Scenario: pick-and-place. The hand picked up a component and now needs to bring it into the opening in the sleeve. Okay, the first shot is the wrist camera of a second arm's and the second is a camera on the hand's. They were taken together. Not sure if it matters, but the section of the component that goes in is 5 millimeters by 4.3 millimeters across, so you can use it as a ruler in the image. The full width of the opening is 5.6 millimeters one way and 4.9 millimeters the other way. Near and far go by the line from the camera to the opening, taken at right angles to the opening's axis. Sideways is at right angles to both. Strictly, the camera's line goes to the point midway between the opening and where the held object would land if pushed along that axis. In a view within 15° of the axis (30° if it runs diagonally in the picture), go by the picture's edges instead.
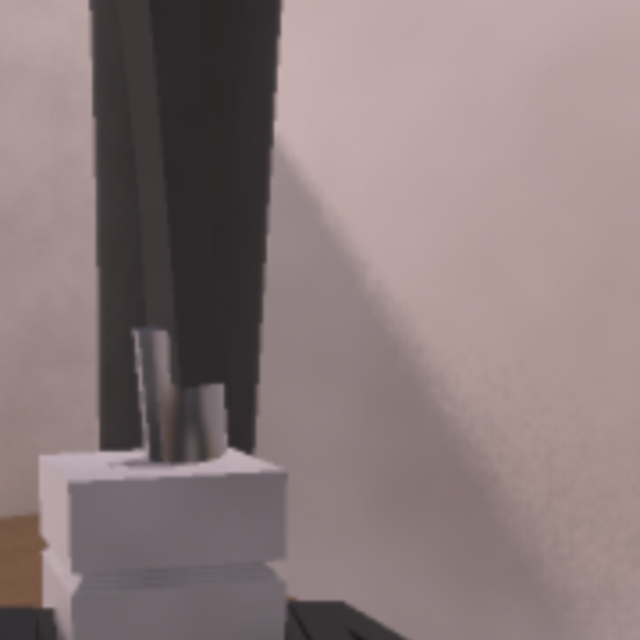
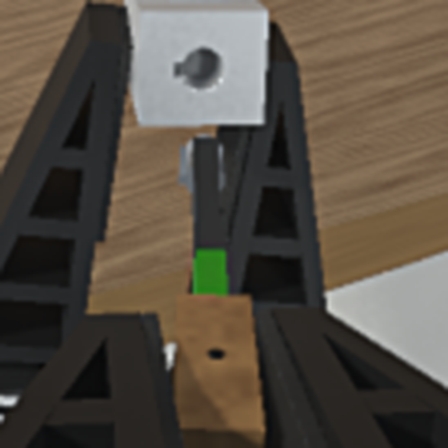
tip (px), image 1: (192, 454)
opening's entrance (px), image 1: (154, 462)
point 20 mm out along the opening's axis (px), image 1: (151, 162)
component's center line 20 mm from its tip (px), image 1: (164, 108)
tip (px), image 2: (203, 151)
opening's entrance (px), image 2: (203, 69)
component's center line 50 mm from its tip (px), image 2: (214, 427)
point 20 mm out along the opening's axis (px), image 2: (229, 115)
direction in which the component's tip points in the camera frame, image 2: [0.03, -0.48, 0.88]
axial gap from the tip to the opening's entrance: 1.7 mm
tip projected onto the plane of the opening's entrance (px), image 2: (201, 146)
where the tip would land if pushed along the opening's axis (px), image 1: (192, 482)
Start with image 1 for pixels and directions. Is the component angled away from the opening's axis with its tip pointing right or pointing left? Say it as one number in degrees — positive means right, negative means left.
4
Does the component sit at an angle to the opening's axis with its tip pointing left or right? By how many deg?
right, 4 deg
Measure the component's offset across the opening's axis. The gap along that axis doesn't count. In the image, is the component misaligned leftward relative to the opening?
No
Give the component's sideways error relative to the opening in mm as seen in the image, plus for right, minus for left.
+2.5 mm
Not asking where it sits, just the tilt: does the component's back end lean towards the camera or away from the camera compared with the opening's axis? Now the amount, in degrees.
towards, 8 deg
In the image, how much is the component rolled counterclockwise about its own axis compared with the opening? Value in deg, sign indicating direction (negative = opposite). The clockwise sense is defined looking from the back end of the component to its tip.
0
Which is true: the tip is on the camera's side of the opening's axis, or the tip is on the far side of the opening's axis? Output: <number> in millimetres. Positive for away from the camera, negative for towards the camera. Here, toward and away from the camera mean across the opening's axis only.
-8.9
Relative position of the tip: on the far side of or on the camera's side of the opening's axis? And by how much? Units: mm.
camera's side, 8.9 mm
